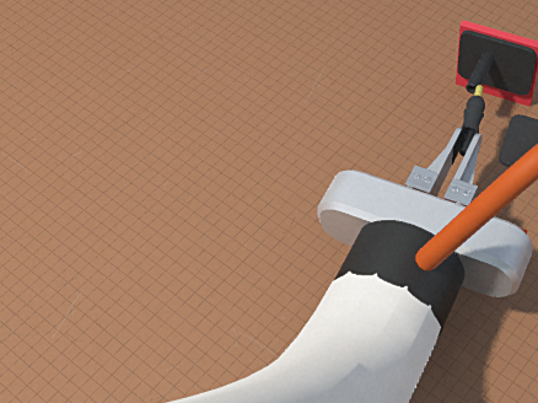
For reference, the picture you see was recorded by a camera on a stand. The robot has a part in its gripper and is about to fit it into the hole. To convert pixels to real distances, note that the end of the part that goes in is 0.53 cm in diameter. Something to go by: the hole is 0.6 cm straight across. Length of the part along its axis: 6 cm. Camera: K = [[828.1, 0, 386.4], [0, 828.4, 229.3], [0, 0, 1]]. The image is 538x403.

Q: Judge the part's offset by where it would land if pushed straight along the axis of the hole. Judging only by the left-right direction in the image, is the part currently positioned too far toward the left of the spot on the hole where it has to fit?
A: No
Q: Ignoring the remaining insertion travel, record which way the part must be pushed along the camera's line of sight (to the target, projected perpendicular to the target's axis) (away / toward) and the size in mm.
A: Away, 6 mm
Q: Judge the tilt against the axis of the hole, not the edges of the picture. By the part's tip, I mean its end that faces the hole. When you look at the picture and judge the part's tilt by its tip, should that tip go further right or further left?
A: The tip should go further right.
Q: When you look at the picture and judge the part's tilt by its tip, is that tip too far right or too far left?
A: The tip is too far left.
